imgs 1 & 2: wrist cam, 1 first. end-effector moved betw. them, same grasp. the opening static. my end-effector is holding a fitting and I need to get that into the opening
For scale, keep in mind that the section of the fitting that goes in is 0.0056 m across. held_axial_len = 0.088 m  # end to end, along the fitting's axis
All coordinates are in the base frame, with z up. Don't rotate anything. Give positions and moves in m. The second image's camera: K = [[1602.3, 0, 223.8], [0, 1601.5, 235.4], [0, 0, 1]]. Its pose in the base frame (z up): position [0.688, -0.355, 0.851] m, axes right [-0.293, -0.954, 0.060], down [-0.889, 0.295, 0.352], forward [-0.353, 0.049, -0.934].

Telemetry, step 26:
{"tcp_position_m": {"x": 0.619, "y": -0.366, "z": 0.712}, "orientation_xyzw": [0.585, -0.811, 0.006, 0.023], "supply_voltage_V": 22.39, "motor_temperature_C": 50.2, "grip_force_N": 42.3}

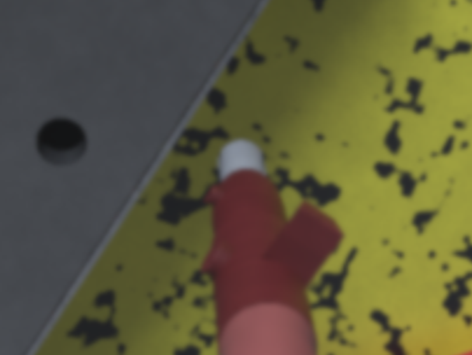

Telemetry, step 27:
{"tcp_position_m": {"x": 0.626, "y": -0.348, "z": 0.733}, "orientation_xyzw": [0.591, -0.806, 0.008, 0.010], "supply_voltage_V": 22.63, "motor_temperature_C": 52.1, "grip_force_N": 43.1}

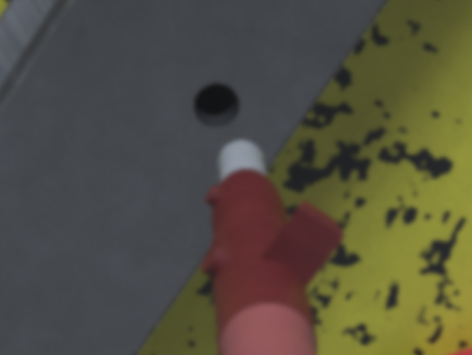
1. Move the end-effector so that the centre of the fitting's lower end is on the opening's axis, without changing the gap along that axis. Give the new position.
{"x": 0.627, "y": -0.346, "z": 0.733}
